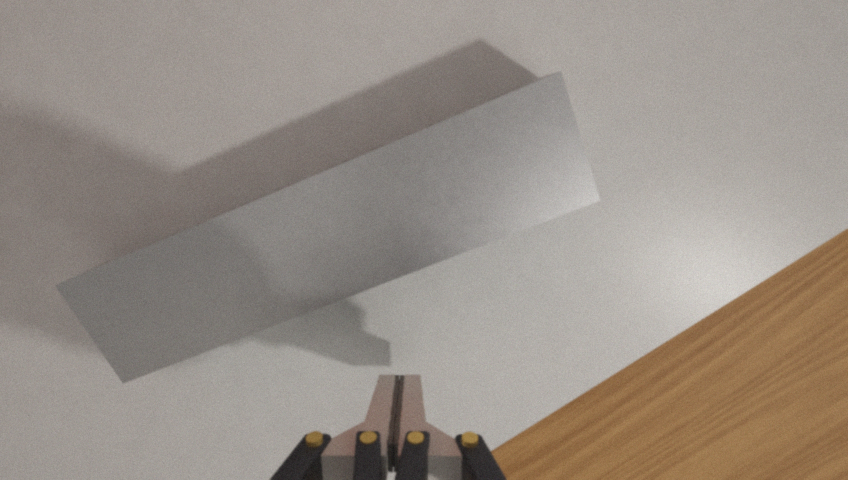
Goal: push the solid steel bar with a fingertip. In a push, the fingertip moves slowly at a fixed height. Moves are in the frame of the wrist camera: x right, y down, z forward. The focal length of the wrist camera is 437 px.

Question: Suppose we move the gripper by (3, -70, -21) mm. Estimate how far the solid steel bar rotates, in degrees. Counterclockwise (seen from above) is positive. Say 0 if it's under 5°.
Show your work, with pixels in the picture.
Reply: The push goes from (400, 387) to (406, 184).
In the picture, it goes mostly up.
The center of mass is at (326, 233).
The push's line passes right of the center of mass.
Pushing up, right of the center of mass, turns it counterclockwise.
Answer: 22

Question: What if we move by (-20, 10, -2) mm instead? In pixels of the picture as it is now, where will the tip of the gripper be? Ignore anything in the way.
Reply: (342, 417)

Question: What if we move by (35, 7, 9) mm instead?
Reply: (493, 397)
